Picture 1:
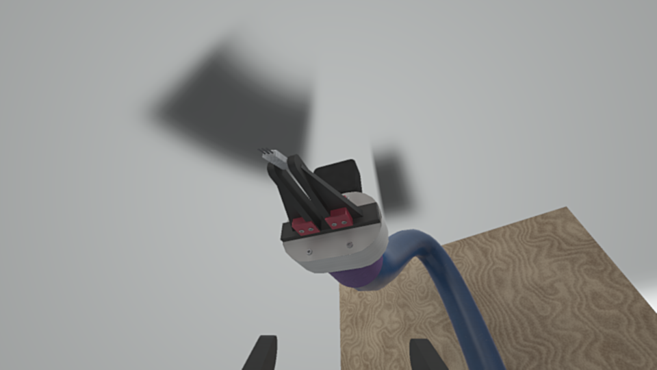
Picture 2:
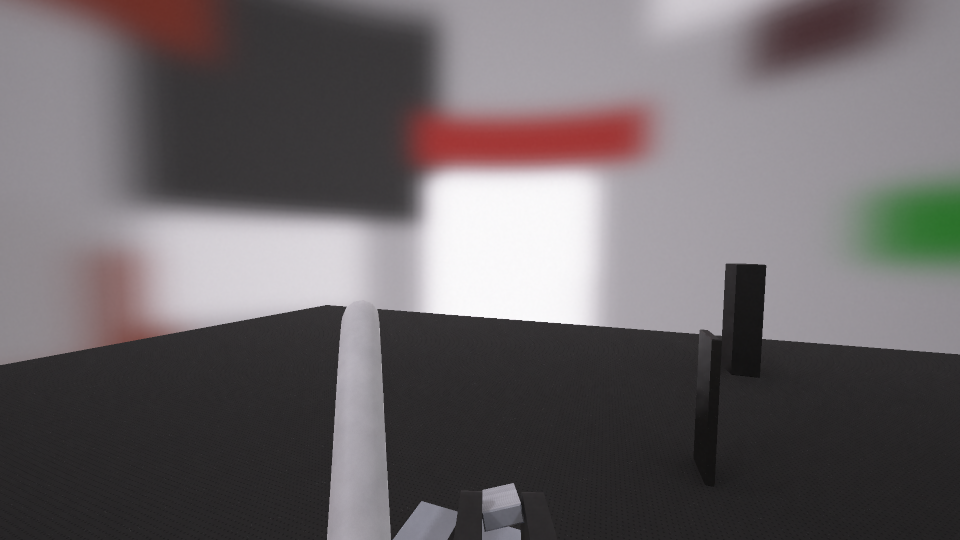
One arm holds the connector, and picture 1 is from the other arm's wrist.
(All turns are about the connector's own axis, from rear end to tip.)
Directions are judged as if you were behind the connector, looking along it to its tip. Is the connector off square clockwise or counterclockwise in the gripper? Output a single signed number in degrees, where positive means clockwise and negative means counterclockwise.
-12
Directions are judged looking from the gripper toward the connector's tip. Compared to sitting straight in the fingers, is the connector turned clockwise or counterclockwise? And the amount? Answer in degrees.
Counterclockwise, 12°
